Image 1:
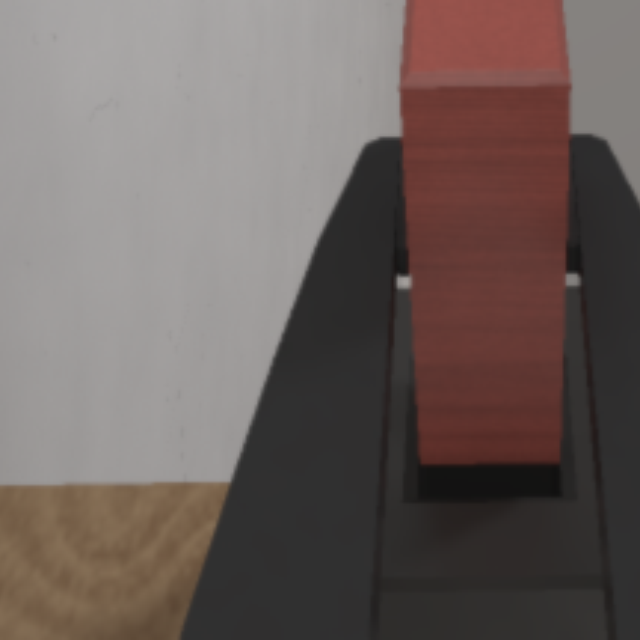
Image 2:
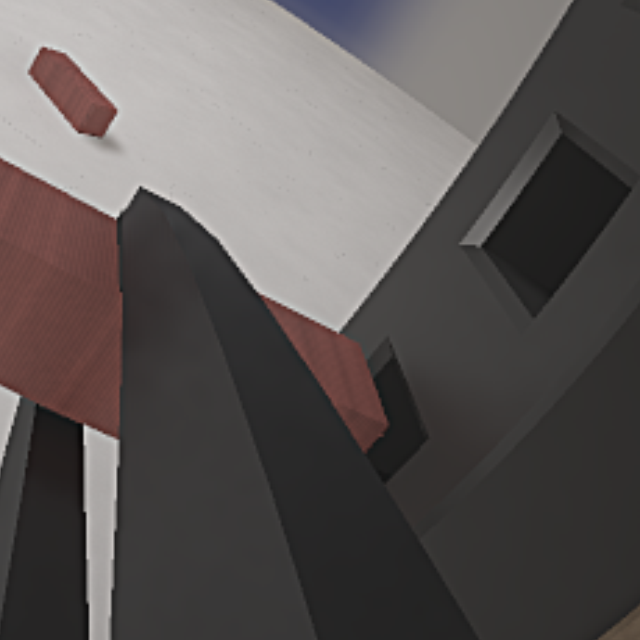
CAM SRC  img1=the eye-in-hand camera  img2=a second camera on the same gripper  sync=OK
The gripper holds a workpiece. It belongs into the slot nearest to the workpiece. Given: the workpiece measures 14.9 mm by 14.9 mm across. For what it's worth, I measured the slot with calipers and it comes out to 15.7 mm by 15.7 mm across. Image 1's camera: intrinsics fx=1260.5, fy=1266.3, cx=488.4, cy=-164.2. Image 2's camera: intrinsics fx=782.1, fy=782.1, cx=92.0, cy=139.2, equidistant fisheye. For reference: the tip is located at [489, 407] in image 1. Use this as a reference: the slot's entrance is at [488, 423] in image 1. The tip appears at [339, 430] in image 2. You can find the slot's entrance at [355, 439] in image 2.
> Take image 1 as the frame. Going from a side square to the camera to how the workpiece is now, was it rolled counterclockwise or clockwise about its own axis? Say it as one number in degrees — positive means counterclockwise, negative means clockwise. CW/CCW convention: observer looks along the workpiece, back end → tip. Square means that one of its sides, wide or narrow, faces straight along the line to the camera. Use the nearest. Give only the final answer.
0
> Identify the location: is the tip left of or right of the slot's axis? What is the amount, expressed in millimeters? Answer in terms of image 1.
0 mm
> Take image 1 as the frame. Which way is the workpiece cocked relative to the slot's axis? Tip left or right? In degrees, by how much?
0 deg
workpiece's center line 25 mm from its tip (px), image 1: [487, 248]
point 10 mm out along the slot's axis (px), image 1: [488, 364]
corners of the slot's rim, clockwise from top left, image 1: [421, 364], [554, 362], [562, 487], [416, 490]
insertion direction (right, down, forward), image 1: [0.01, 0.87, 0.49]
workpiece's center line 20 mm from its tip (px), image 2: [191, 363]
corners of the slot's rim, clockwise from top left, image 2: [382, 351], [416, 438], [324, 530], [305, 439]
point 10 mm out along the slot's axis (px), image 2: [286, 409]
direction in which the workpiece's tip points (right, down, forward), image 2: [0.88, 0.47, 0.10]
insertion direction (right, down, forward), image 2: [0.88, 0.47, 0.10]
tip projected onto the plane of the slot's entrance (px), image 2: [355, 437]
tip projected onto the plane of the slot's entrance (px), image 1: [489, 421]
